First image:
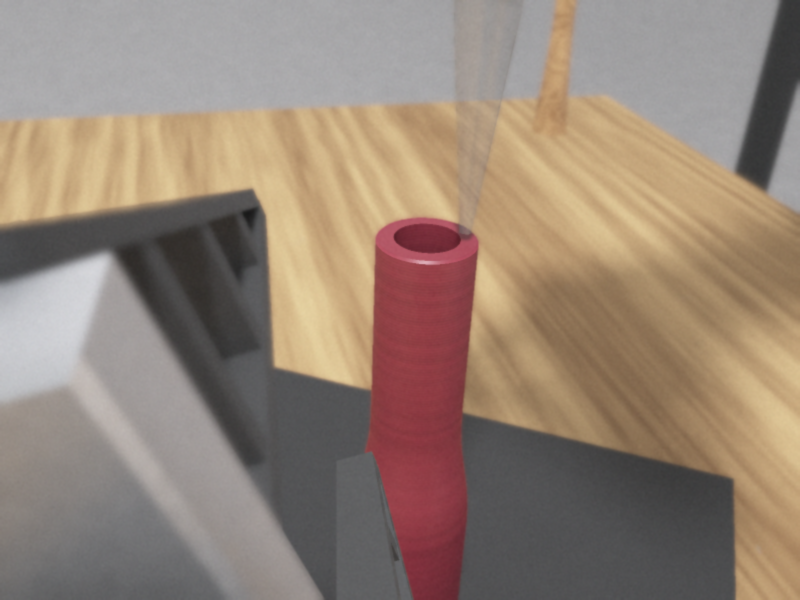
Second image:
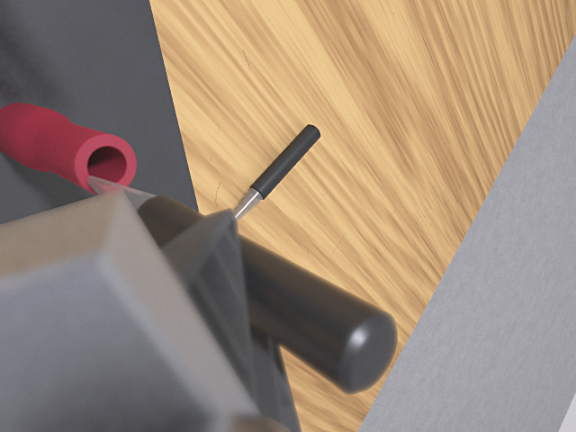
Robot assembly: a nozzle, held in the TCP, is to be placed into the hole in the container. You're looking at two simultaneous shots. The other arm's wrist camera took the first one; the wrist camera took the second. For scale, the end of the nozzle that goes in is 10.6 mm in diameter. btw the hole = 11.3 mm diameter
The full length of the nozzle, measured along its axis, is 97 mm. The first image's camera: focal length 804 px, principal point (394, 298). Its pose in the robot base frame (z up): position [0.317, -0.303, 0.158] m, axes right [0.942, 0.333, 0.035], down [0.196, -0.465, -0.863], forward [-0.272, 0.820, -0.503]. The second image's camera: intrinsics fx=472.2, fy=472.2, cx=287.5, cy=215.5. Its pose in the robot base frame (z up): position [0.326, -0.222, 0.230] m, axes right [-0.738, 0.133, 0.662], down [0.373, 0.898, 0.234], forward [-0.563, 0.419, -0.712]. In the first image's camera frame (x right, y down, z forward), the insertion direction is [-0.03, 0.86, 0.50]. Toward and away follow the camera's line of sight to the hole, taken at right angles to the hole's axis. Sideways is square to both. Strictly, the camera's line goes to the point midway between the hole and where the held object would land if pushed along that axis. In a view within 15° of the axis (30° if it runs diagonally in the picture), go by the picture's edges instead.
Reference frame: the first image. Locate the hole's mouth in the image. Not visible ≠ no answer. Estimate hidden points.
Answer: (427, 237)

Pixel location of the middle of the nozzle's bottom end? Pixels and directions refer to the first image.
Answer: (465, 231)

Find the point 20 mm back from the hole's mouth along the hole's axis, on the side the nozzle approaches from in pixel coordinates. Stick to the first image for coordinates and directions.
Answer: (434, 121)

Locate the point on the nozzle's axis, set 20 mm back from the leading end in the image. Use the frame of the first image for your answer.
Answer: (477, 111)

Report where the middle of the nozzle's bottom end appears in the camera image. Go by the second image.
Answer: (90, 179)

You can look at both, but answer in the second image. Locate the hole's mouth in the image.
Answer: (107, 165)

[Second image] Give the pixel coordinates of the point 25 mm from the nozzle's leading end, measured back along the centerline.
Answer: (131, 205)

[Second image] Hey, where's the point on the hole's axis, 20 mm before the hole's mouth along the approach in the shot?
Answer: (138, 178)

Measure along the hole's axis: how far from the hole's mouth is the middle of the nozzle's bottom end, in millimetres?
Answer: 1.4 mm

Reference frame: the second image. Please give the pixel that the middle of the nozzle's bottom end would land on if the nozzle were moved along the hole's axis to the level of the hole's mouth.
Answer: (88, 179)

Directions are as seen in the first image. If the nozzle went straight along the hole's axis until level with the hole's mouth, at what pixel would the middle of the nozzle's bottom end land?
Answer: (464, 239)

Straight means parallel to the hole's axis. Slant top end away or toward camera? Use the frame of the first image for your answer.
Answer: toward

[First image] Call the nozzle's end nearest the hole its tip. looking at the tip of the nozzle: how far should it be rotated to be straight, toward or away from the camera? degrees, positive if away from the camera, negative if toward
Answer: +4°

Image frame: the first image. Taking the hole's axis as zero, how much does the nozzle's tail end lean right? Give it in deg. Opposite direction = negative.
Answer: 1

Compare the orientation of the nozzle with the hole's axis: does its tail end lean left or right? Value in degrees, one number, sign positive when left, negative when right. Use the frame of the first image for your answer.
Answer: -1

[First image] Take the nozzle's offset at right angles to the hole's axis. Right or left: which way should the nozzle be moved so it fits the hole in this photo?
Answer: left

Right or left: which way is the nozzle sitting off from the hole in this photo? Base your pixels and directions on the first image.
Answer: right

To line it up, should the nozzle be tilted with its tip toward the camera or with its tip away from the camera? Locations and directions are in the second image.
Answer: Tilt it 3° with its tip away from the camera.

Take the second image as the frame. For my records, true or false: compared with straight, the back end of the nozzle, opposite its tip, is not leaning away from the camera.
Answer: False
